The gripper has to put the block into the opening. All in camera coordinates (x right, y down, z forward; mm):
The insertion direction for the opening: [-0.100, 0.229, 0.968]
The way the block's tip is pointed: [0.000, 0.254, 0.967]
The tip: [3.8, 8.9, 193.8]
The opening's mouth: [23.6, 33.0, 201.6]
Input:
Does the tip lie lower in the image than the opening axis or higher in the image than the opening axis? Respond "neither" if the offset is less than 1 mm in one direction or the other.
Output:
Higher
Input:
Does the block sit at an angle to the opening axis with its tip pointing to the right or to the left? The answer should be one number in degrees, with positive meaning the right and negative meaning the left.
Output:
+5.8
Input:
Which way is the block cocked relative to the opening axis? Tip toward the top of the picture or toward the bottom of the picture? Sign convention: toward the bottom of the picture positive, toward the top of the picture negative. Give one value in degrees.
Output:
+1.4
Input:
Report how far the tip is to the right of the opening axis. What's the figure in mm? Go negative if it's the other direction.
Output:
-21.1
